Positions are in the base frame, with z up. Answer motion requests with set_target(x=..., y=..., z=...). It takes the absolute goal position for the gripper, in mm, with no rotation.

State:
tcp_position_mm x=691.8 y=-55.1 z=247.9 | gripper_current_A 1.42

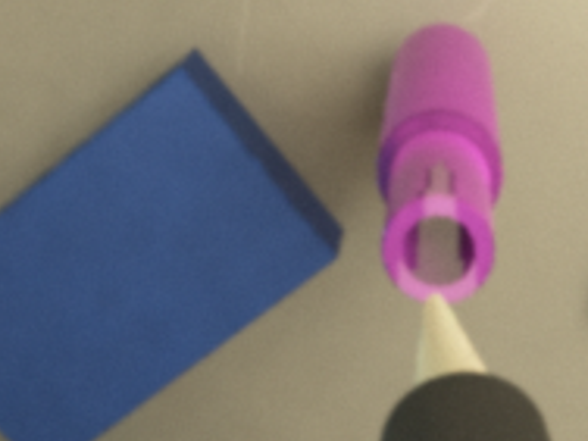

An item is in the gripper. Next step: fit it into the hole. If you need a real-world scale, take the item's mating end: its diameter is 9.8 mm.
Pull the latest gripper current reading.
1.42 A
